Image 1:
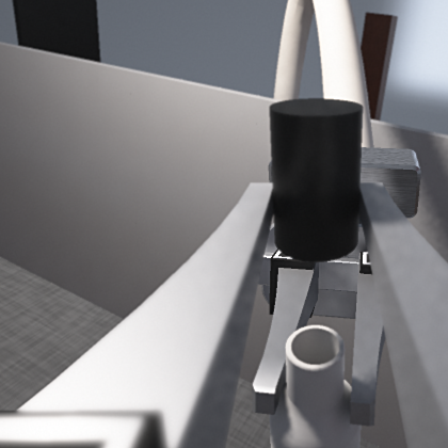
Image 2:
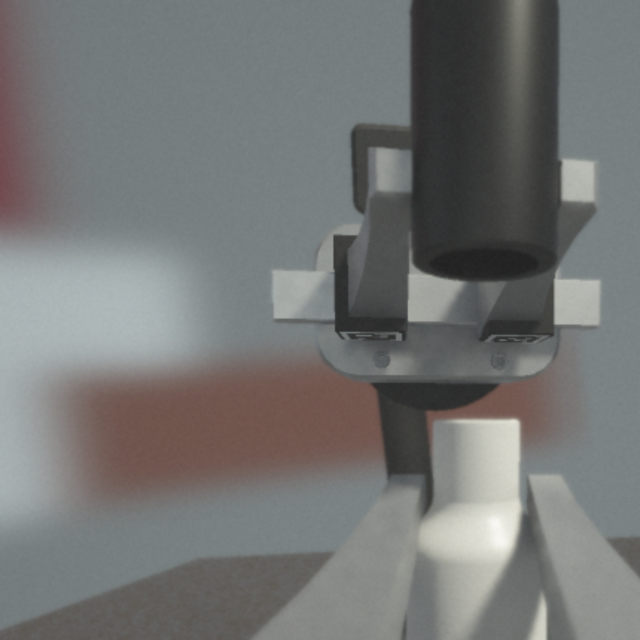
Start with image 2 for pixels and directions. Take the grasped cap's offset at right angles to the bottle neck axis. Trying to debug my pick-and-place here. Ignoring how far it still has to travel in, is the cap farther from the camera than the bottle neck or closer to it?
Closer
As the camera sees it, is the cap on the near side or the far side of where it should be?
the near side
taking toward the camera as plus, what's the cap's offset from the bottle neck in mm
+10.4 mm
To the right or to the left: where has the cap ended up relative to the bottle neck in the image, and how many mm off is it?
To the right, 1.2 mm
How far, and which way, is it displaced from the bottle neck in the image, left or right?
1.2 mm right
